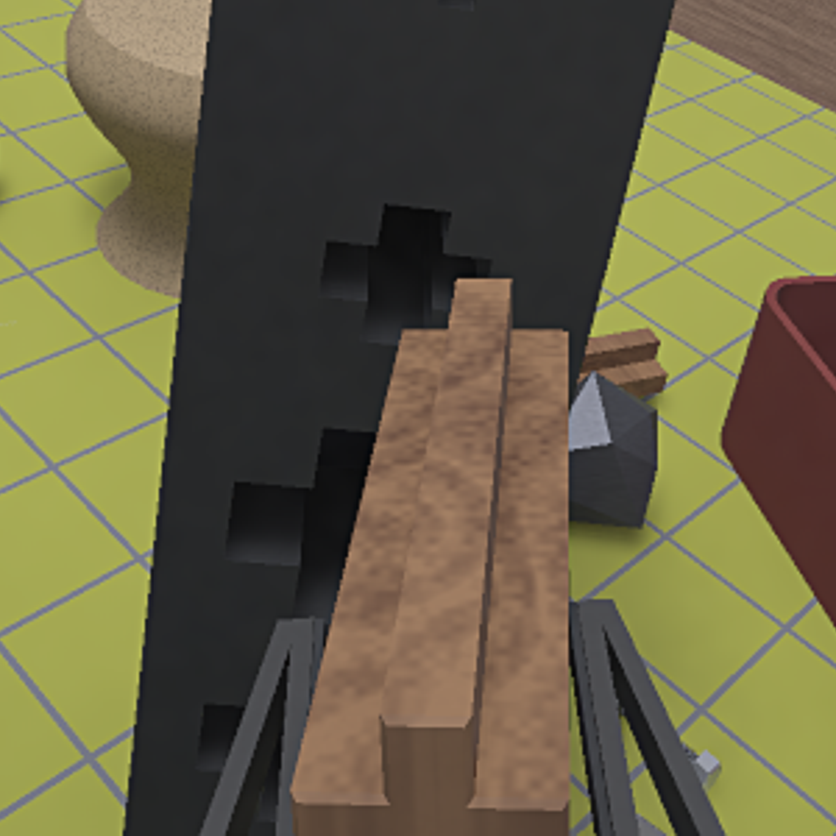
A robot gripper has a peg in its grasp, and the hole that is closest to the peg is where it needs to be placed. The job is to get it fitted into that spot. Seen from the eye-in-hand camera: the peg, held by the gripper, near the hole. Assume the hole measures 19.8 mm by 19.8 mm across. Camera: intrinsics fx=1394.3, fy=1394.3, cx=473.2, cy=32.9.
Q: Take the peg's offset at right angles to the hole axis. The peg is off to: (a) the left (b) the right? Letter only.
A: b
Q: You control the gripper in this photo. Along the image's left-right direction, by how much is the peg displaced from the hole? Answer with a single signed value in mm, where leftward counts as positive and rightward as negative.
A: -9 mm
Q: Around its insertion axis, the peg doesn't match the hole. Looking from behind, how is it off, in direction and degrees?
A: Counter-clockwise by 12°
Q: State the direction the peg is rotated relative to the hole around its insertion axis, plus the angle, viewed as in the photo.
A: counterclockwise, 12°
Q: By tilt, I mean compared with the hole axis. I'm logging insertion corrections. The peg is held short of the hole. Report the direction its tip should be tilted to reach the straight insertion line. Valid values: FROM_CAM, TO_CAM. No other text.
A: TO_CAM
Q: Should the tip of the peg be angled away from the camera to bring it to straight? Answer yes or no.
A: no
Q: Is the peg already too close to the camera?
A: Yes
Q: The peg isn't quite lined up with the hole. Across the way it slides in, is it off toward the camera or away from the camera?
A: toward
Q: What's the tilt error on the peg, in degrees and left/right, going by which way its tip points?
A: 6° right
